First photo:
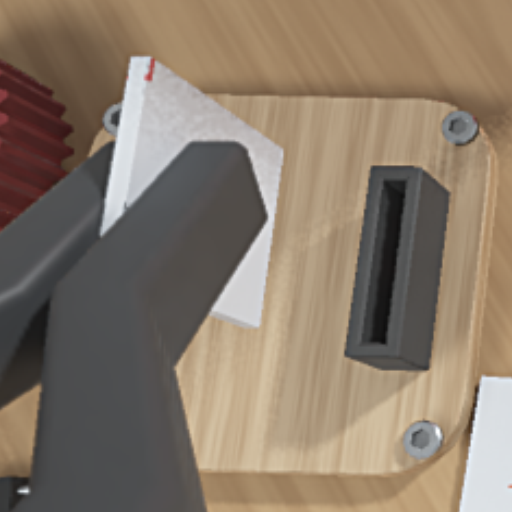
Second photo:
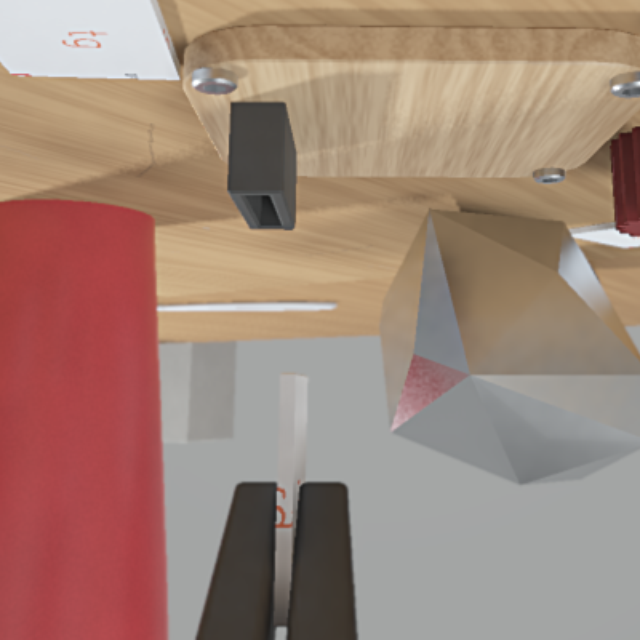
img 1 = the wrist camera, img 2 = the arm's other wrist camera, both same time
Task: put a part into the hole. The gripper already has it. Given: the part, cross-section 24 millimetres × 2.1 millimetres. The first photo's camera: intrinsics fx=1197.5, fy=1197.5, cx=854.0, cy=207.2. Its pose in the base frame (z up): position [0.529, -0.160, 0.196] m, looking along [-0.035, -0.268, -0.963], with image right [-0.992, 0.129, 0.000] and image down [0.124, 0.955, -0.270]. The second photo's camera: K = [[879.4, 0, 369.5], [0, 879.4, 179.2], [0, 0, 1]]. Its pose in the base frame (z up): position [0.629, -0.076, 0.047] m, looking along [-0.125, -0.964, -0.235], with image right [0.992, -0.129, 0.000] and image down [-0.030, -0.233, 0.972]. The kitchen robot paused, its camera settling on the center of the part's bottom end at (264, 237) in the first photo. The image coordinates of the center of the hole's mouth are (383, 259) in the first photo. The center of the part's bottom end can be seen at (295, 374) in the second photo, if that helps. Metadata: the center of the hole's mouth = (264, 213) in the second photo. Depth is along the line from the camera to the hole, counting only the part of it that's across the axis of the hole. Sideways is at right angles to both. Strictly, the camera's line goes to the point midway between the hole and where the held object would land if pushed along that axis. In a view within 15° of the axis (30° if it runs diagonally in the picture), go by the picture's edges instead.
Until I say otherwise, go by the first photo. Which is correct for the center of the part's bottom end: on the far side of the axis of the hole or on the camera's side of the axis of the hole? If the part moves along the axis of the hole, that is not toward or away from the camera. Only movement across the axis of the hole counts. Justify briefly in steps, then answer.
The first photo: leading end at (264, 237), hole at (383, 259)
The second photo: leading end at (295, 374), hole at (264, 213)
Let g be the gap along the axis, d the offset away from the first photo's camera, and s the offset downward in the first photo
s ≈ 5.3 mm
In the first photo it looks 13.8 mm out along the axis: 0.42 g + 0.91 d - 0.03 s = 13.8
In the second photo it looks 24.1 mm out along the axis: 0.98 g + 0.07 d - 0.18 s = 24.1
Solving: g = 25.3 mm, d = 3.7 mm
So: far side

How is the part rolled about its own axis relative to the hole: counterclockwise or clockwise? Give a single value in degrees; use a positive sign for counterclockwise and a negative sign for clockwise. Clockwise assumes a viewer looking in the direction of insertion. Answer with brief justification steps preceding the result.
Across its leading end, its midline runs from (251, 327) to (276, 150)
Matched to the hole, that would run from (249, 327) to (278, 150)
So it's rolled about 1° counterclockwise
So: 1
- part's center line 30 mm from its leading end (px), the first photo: (132, 167)
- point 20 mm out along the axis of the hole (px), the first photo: (327, 225)
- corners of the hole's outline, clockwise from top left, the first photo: (382, 178), (406, 178), (384, 343), (359, 342)
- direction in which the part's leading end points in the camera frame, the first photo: [0.00, 0.27, 0.96]
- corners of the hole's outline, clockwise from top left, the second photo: (243, 196), (269, 196), (282, 228), (260, 228)
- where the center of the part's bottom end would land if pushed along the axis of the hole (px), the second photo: (298, 209)
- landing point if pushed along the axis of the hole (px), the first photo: (343, 278)
